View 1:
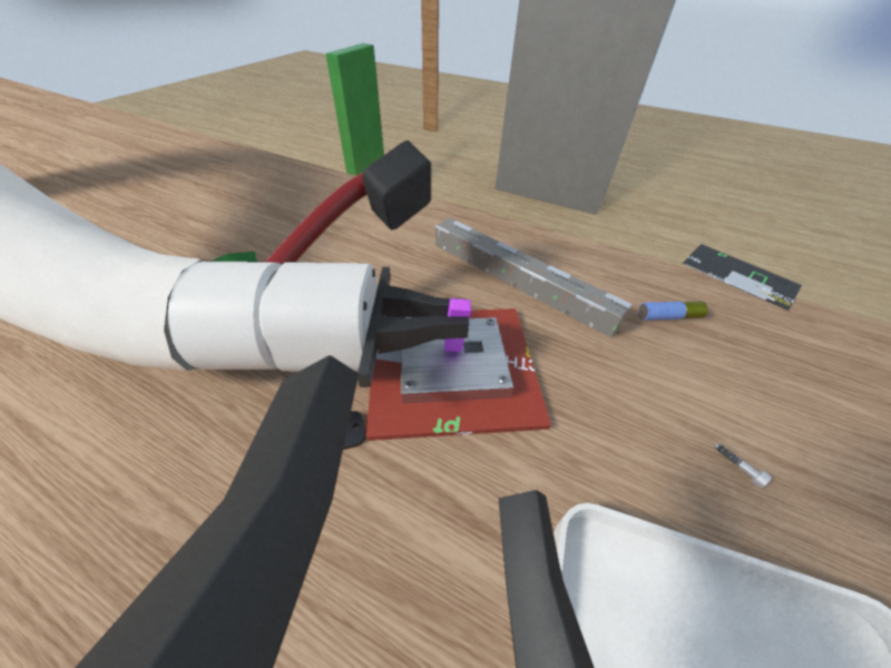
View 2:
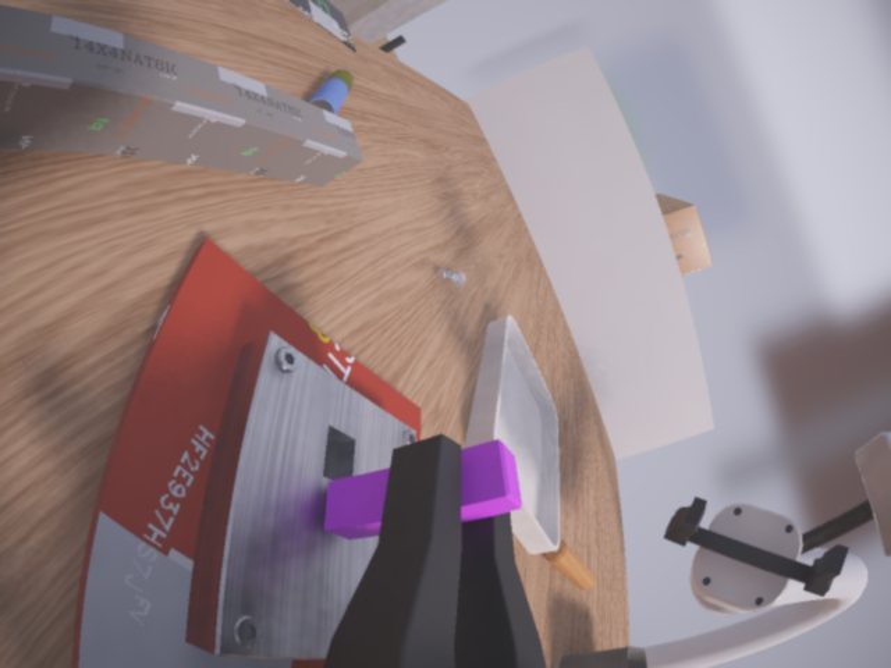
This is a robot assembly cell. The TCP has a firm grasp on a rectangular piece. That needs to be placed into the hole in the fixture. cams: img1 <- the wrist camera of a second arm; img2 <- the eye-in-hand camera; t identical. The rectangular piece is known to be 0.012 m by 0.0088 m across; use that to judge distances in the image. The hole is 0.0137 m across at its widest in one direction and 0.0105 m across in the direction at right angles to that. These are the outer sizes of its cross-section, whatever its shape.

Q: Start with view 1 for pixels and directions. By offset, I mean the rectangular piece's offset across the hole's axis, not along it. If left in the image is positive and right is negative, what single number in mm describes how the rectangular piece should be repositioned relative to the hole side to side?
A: -14 mm

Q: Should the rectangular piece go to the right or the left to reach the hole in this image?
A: The right

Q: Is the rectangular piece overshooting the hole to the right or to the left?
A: left

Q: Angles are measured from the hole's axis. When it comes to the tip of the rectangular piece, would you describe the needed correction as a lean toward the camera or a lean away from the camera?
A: Toward

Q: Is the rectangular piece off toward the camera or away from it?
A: toward

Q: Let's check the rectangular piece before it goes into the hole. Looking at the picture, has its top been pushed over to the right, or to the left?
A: Right

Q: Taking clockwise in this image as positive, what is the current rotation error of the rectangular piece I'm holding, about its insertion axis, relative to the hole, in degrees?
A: +4°

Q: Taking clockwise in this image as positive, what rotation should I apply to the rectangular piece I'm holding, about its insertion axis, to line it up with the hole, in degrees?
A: -4°
